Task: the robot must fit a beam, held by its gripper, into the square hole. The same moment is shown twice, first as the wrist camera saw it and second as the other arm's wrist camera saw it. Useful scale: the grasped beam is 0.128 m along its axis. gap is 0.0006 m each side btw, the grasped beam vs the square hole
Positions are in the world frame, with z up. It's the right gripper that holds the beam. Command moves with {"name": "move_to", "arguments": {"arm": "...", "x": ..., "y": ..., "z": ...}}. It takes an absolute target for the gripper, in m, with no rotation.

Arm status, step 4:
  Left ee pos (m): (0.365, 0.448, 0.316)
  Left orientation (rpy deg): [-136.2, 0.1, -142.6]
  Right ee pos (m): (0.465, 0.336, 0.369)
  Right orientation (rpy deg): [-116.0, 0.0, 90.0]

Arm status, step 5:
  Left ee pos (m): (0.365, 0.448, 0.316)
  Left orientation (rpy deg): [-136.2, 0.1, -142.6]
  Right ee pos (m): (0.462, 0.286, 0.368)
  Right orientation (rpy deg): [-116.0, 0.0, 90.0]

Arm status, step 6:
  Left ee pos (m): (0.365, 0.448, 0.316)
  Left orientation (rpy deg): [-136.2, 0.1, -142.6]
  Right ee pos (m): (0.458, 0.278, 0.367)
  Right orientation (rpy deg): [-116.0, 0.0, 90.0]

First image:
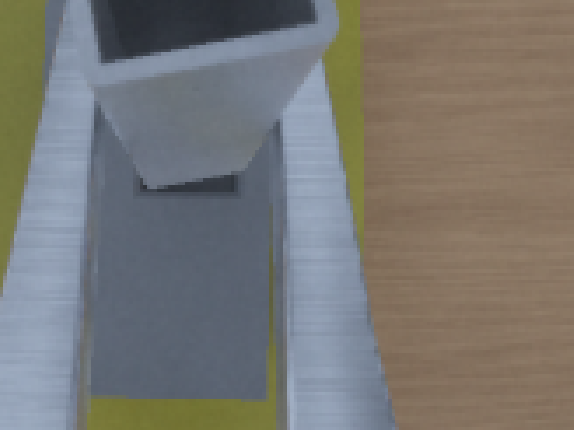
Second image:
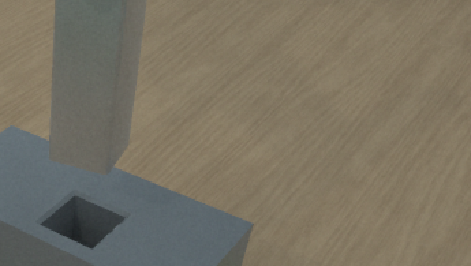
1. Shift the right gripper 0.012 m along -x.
{"name": "move_to", "arguments": {"arm": "right", "x": 0.446, "y": 0.278, "z": 0.367}}
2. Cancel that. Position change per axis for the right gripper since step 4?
(-0.007, -0.058, -0.002)
